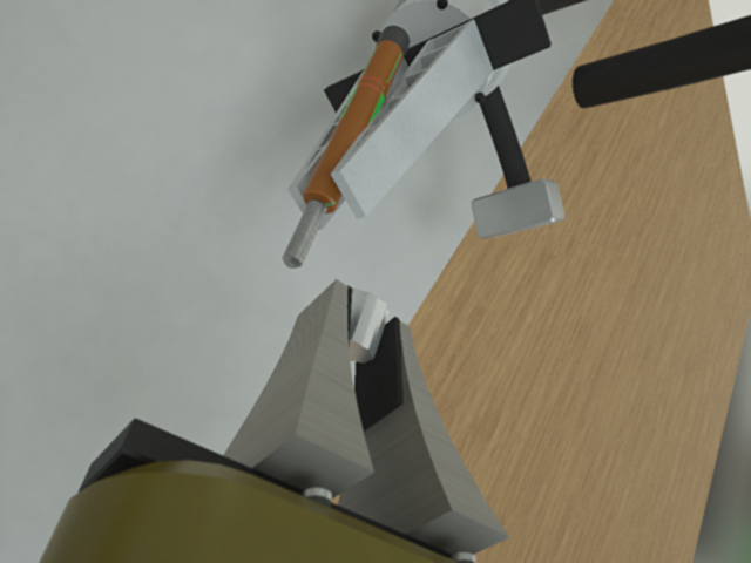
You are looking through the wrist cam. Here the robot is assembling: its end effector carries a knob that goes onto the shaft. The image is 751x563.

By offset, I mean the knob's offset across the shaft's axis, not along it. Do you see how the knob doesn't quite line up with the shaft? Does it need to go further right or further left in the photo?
It needs to go further left.

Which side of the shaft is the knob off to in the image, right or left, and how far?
Right, 23 mm
